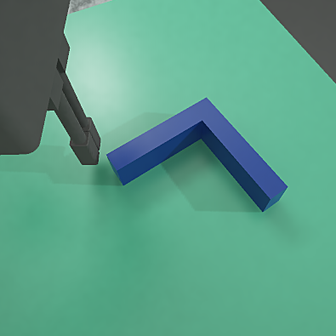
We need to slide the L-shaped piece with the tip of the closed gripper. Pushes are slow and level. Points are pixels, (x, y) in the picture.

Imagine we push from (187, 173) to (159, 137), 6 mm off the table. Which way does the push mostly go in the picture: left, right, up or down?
up

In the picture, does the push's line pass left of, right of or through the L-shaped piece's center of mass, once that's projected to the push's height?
Left of it

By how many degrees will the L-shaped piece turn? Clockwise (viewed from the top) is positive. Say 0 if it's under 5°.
16
